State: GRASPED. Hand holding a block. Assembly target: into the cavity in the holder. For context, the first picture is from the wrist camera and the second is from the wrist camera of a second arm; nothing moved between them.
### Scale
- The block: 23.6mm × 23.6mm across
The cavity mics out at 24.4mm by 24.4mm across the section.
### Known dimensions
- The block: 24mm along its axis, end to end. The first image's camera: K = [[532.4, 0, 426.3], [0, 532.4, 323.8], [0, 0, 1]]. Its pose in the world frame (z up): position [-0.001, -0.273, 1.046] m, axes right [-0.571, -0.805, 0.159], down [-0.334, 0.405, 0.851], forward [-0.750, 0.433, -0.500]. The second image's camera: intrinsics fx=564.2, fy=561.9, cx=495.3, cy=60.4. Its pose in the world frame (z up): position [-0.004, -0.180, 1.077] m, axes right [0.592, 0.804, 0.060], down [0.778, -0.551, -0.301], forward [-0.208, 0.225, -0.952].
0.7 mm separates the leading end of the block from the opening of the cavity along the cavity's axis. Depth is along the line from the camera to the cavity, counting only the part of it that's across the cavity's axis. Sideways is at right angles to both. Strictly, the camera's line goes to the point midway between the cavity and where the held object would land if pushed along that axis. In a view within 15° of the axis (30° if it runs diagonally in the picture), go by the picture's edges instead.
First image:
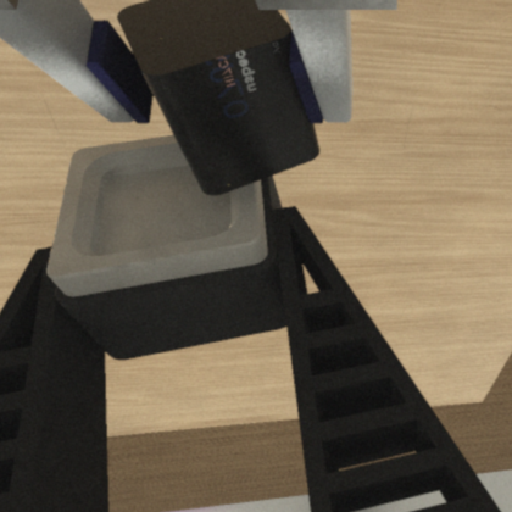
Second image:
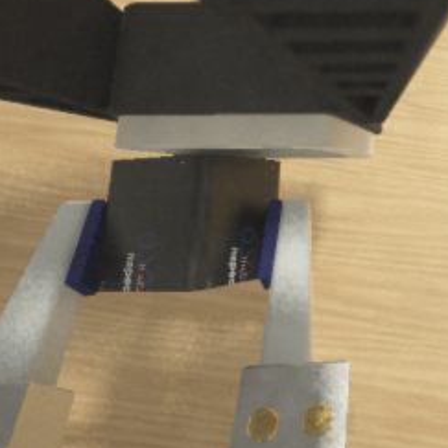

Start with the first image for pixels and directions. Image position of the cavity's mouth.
(159, 191)

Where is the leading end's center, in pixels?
(247, 142)

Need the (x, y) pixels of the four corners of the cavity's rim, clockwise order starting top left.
(96, 160), (225, 141), (228, 225), (81, 250)

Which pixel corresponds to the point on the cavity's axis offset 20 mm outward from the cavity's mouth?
(105, 90)

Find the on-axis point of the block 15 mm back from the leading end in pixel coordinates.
(220, 71)

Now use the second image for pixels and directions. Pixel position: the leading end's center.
(201, 160)

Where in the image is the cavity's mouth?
(262, 153)

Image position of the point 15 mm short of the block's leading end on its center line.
(194, 237)

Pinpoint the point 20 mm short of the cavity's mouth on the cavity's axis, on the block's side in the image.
(253, 265)

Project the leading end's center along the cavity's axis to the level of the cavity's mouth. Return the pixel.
(202, 157)

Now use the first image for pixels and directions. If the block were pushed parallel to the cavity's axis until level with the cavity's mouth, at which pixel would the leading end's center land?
(248, 145)

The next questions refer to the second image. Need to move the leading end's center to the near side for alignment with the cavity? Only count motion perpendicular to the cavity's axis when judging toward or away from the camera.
Yes

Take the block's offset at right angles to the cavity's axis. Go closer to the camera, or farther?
Closer.

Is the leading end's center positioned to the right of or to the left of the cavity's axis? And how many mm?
10.7 mm left

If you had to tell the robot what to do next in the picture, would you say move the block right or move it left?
I'd say move it right.

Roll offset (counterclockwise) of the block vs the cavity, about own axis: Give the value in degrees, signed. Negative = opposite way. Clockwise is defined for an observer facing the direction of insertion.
15.4

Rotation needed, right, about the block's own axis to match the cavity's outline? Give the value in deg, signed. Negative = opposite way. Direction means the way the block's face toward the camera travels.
15.4

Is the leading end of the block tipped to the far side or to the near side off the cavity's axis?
Far side

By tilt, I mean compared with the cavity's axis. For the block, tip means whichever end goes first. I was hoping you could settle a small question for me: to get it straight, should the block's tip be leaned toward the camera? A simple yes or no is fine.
Yes

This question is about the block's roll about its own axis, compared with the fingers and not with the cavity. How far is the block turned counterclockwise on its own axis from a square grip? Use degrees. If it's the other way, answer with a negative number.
29.2
